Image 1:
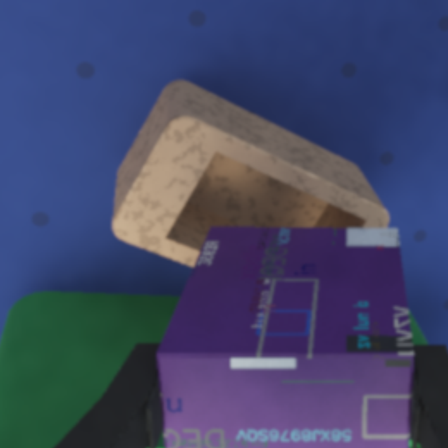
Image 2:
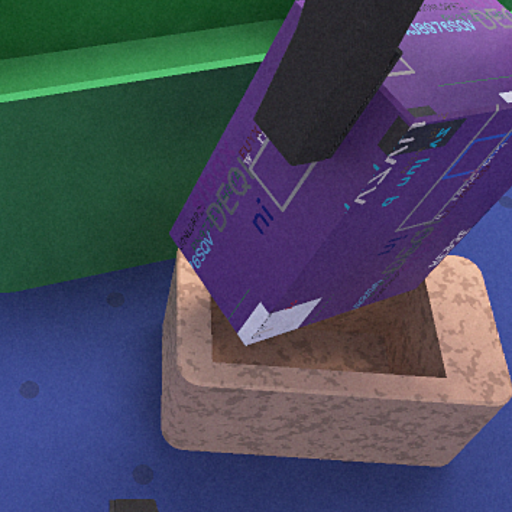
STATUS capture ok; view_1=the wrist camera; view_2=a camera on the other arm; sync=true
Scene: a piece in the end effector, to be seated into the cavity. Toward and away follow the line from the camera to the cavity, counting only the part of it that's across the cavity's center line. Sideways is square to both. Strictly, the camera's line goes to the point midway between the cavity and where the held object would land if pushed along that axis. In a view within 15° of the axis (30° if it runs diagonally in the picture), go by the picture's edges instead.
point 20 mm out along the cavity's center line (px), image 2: (345, 265)
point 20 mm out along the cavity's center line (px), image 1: (280, 261)
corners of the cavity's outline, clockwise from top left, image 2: (209, 254), (422, 269), (446, 378), (212, 362)
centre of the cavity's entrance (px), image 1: (270, 228)
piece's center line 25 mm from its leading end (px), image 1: (299, 319)
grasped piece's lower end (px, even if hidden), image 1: (305, 273)
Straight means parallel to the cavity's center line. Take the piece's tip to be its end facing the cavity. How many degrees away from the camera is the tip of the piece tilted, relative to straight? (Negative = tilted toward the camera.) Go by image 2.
-11°
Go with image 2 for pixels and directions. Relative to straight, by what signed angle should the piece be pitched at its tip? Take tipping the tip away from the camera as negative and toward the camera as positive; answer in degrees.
-11°
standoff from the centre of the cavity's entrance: 17 mm
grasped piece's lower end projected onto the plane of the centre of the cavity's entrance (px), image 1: (295, 245)
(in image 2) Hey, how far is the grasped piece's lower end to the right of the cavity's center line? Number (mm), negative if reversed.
-10
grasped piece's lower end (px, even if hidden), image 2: (295, 264)
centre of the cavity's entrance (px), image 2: (322, 313)
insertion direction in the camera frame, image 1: [-0.28, -0.37, 0.88]
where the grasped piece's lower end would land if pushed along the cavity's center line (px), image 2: (279, 303)
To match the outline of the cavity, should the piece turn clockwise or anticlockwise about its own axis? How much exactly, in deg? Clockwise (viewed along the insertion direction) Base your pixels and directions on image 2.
clockwise, 31°
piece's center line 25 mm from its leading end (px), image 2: (350, 190)
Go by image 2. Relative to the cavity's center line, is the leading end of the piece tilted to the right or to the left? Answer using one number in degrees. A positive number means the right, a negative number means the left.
-11
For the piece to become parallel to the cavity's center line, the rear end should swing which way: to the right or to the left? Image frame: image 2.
left
